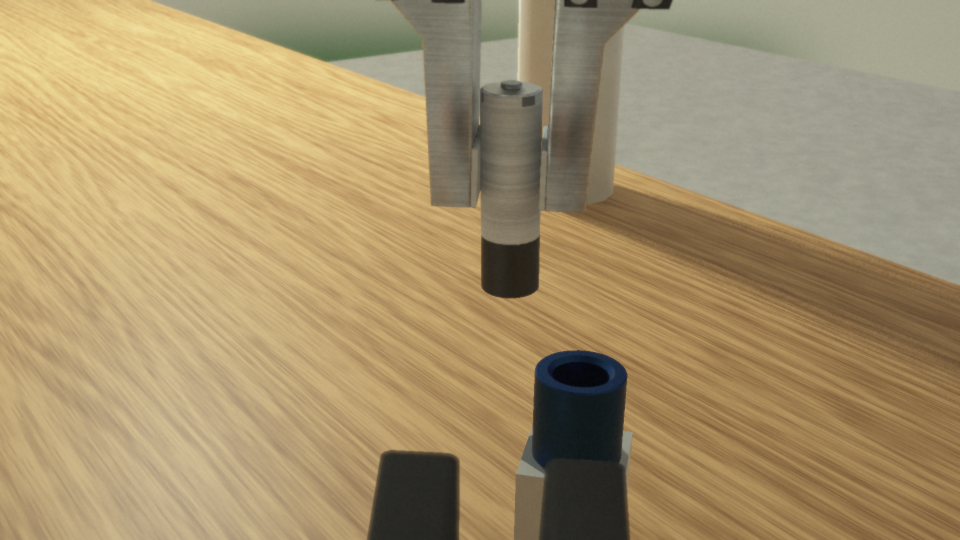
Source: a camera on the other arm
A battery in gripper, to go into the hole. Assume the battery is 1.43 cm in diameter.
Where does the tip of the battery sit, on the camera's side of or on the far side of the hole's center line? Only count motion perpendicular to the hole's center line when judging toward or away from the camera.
camera's side
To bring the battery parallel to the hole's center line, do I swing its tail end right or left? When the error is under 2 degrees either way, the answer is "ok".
ok
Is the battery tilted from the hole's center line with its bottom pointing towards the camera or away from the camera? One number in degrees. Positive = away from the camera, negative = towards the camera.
1
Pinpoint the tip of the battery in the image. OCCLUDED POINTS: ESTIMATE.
(510, 287)
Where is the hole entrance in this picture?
(581, 370)
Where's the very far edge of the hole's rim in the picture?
(580, 357)
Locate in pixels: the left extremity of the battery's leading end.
(481, 286)
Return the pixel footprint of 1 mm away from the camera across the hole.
1.8
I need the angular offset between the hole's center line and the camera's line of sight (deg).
62 degrees
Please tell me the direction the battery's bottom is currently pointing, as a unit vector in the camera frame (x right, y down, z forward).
[0.01, 0.91, 0.41]
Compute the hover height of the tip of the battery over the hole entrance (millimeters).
24.4 mm
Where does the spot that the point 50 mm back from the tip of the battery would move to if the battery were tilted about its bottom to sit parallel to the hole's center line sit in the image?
(515, 87)
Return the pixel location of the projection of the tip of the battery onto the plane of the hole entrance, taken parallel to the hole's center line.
(507, 373)
